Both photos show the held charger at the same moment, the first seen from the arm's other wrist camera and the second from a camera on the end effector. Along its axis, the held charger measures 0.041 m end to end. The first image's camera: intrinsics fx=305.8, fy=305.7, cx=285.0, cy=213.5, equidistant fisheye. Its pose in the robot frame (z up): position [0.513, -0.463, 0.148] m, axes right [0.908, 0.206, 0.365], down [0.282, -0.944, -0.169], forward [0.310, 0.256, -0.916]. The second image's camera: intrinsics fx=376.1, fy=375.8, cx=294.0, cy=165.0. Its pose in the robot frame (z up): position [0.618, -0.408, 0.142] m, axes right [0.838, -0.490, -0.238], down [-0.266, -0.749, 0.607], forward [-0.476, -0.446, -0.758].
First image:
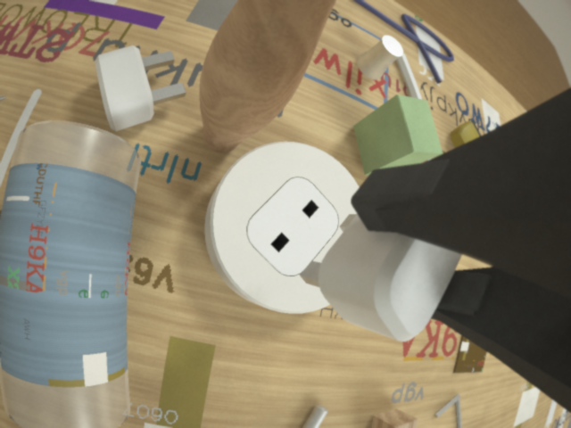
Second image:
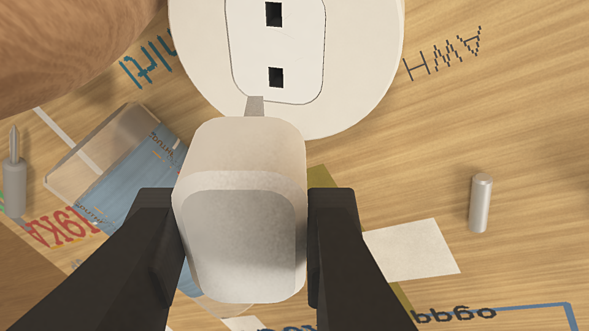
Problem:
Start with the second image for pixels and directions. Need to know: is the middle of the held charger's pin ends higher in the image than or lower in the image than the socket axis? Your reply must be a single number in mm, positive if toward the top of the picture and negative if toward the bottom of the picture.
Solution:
-12.3

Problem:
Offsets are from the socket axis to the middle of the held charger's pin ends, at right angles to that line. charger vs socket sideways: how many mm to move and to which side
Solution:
5.5 mm, left

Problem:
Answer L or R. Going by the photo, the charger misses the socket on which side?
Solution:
R

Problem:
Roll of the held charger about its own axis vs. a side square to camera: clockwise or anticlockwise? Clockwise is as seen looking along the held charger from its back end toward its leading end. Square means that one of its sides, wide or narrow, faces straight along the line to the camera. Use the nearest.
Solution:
anticlockwise
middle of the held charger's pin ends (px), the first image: (327, 247)
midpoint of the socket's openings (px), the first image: (295, 225)
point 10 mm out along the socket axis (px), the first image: (305, 221)
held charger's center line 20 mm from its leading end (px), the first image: (372, 253)
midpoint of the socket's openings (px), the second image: (274, 47)
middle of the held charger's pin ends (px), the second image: (258, 139)
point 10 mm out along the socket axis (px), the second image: (266, 59)
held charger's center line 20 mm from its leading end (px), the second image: (252, 186)
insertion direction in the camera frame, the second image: [0.24, -0.61, 0.76]
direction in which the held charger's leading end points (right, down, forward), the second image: [0.00, -0.62, 0.79]
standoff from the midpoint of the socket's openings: 37.0 mm
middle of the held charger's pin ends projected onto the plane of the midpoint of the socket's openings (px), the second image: (290, 82)
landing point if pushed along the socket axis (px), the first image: (286, 253)

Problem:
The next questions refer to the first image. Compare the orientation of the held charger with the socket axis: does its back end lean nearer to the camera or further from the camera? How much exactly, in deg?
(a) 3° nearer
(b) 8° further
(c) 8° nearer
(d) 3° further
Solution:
b

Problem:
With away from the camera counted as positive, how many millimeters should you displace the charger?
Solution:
7.5 mm

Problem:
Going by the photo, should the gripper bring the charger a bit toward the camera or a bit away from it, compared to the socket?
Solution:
A bit away from the camera, 7.5 mm.
